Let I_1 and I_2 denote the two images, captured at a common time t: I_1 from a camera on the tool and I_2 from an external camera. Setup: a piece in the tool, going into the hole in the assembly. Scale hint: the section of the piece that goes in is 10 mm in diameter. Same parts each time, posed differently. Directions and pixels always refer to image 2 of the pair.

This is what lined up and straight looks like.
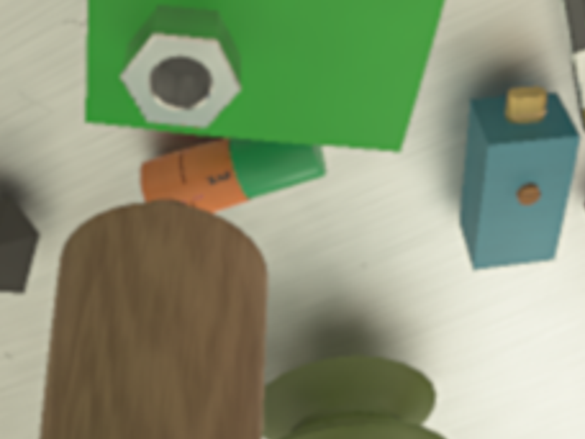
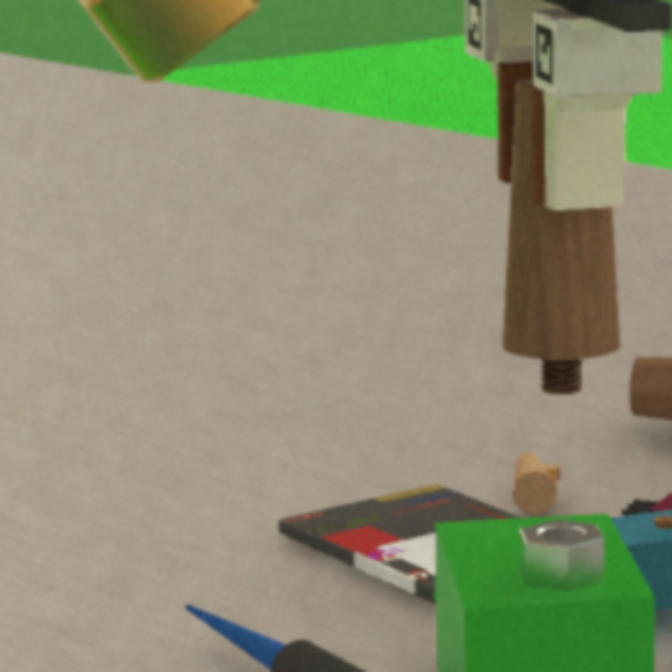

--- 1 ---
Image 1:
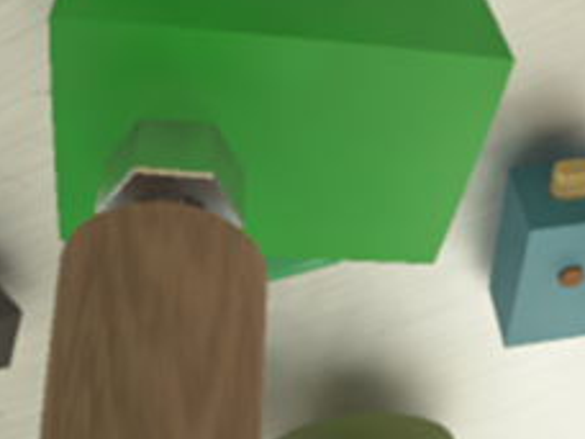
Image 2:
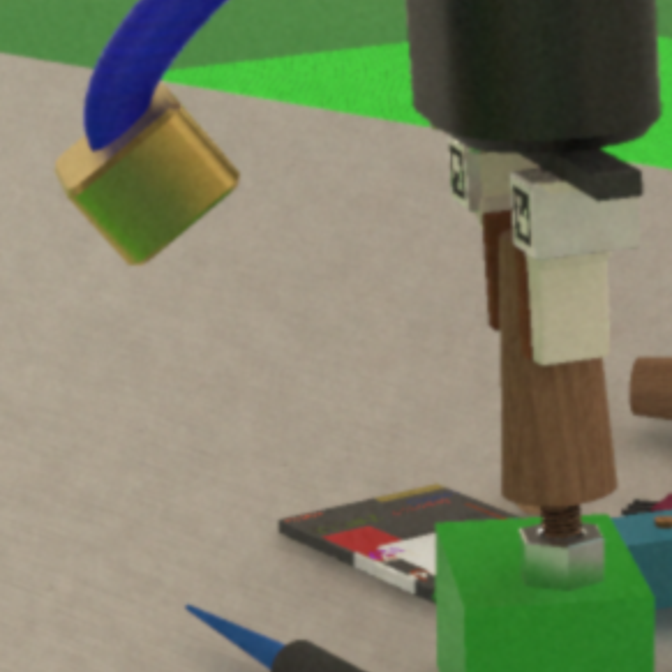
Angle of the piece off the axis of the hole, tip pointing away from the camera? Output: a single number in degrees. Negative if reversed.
1
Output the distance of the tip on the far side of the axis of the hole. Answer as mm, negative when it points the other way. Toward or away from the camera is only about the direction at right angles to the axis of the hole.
-0.3

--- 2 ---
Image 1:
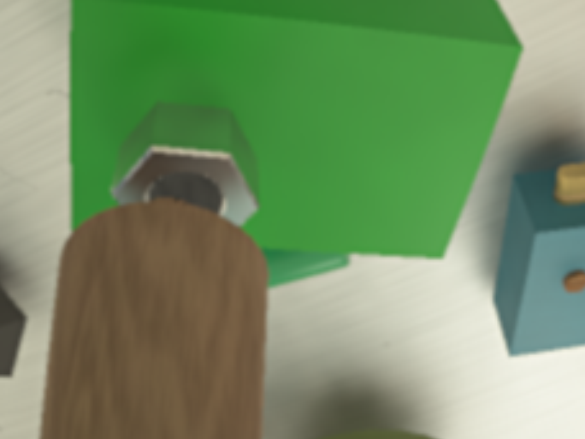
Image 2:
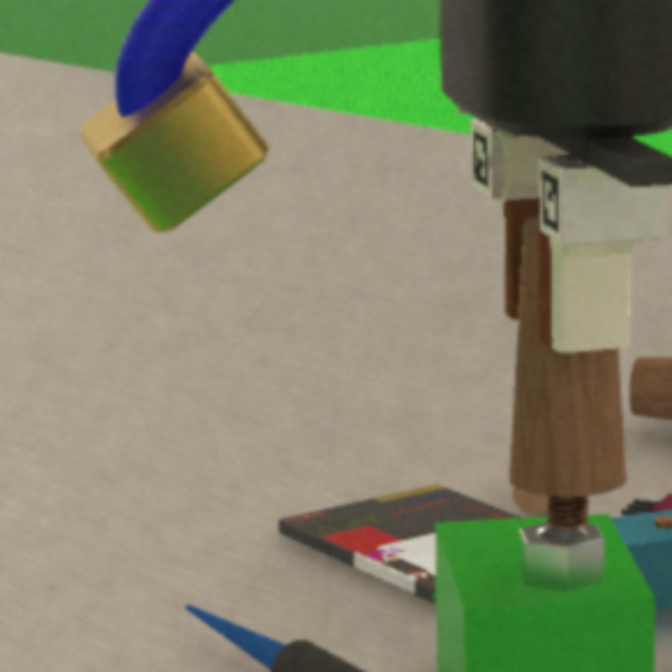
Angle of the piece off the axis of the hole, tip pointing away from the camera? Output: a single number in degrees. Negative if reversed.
0
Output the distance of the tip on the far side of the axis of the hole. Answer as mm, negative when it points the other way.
-2.0

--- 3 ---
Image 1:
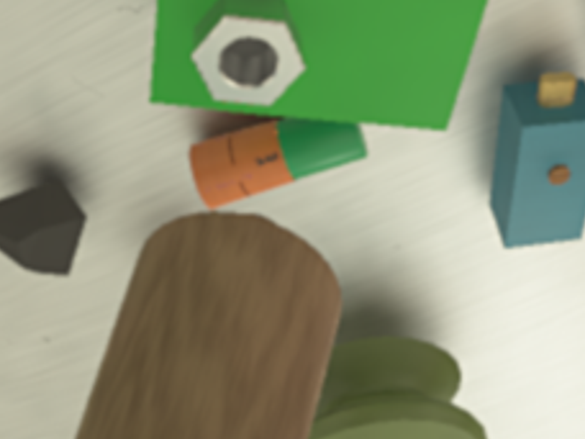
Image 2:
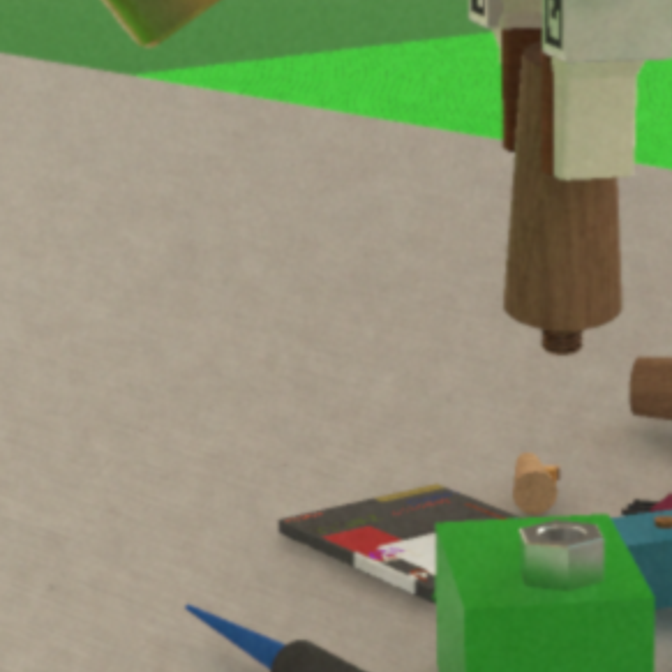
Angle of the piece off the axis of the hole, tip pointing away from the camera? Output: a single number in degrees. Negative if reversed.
13
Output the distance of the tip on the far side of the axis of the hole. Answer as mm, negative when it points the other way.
0.1
